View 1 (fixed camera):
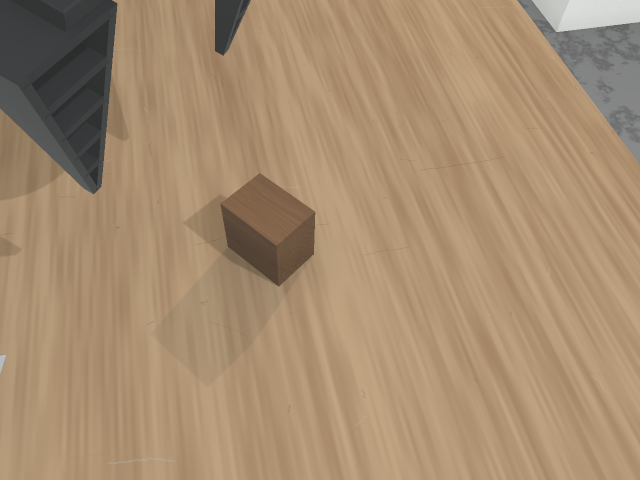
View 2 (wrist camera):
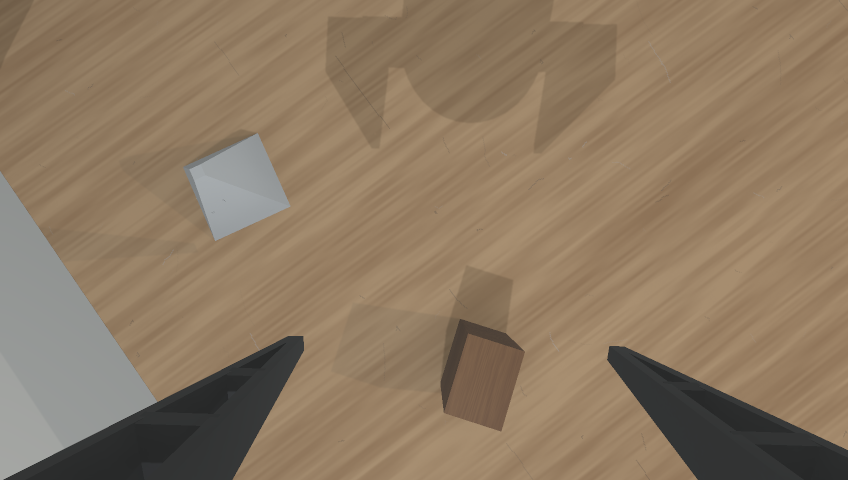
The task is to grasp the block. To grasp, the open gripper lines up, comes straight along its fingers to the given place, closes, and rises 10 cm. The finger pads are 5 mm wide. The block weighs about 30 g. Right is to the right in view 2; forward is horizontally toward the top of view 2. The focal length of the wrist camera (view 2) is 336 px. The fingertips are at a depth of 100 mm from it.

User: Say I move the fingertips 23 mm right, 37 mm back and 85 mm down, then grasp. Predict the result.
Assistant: It's held firmly, and lifts cleanly.

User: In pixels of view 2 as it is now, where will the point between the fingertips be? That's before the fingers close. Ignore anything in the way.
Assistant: [484, 374]

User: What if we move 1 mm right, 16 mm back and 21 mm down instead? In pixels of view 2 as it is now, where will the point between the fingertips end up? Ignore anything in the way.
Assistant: [453, 377]

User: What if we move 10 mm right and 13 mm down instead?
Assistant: [481, 337]
